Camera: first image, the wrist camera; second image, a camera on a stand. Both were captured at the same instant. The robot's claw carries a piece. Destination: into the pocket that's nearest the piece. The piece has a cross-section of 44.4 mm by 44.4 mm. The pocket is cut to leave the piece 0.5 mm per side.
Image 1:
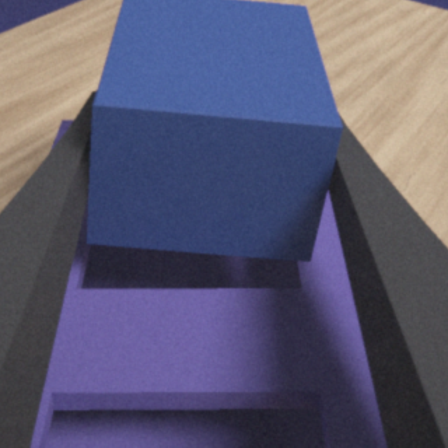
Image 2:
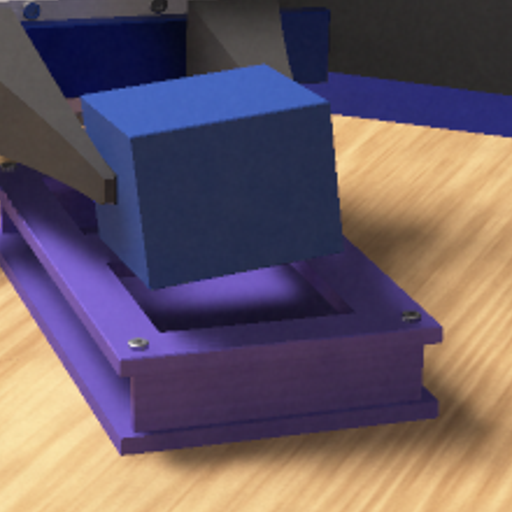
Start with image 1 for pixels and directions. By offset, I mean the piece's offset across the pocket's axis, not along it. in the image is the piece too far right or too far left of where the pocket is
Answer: too far right
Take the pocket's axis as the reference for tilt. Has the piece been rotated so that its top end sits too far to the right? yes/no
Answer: yes
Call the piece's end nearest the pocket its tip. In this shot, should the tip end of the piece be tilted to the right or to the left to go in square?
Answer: It should be tilted to the right.
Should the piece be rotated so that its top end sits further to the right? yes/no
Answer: no
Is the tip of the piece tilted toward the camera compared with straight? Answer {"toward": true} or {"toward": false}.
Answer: {"toward": false}
